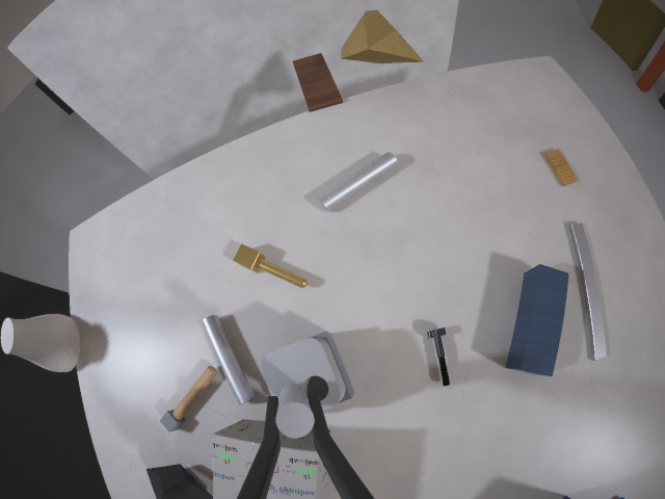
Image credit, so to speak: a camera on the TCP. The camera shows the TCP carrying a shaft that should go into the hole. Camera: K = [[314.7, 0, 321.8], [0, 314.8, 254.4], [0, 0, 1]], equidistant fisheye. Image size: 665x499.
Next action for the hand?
Swing the shaft's rear end 18.9° left and 2.3° down in the image, pivoting on its tip. Move the shaft 14 mm right and 4 mm up in the image. Then slide it straight in.
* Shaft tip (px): (293, 394)
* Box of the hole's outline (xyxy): [302, 375, 328, 401]
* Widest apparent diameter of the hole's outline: 27 px
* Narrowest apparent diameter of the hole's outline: 25 px
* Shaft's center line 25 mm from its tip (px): (293, 400)
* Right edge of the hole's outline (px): (328, 389)
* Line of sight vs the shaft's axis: 8.1°
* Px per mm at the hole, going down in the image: 1.5
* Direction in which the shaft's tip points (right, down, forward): [-0.10, 0.30, 0.95]
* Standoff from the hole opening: 4 mm
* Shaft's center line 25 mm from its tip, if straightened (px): (279, 401)
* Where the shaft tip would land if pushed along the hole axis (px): (295, 393)
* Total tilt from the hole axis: 19.1°
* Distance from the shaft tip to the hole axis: 15 mm
